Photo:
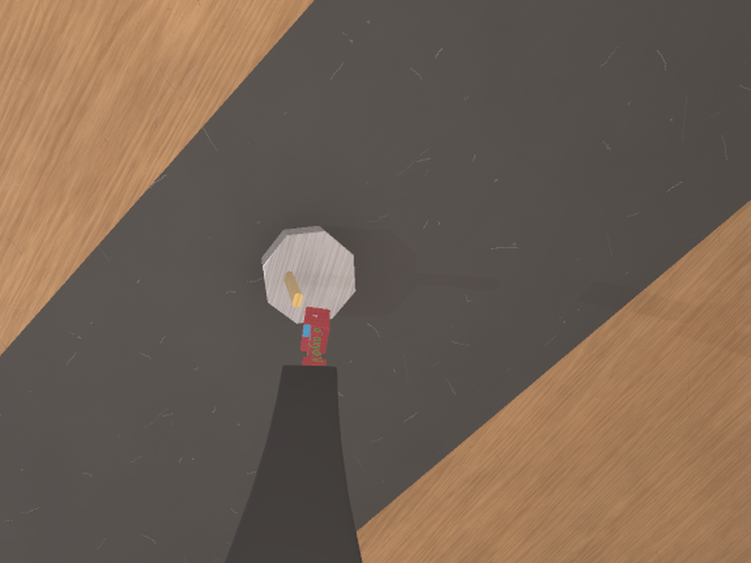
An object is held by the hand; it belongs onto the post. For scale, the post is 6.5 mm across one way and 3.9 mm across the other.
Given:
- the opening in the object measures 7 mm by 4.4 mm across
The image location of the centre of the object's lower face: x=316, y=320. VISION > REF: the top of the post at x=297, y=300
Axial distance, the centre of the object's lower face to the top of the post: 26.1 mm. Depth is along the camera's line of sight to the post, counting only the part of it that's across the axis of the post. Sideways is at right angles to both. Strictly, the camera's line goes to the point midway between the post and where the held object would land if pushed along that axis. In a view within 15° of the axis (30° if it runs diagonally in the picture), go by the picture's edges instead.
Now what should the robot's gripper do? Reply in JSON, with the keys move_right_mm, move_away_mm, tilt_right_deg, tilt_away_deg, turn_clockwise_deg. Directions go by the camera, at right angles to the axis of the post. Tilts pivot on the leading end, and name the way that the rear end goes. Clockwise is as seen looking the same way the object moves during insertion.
{"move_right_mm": -3.5, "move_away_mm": -1.7, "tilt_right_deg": 15, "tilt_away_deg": -10, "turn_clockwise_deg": 10}
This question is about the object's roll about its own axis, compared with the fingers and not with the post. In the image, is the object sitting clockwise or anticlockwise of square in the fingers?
clockwise
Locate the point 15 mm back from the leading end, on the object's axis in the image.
x=314, y=345
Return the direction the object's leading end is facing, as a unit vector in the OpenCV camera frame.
[0.05, -0.59, 0.81]
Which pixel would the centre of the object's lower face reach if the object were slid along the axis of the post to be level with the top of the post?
x=306, y=300
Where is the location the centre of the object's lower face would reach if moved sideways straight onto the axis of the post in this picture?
x=305, y=320
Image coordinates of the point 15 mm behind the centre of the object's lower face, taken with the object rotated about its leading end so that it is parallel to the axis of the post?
x=322, y=335
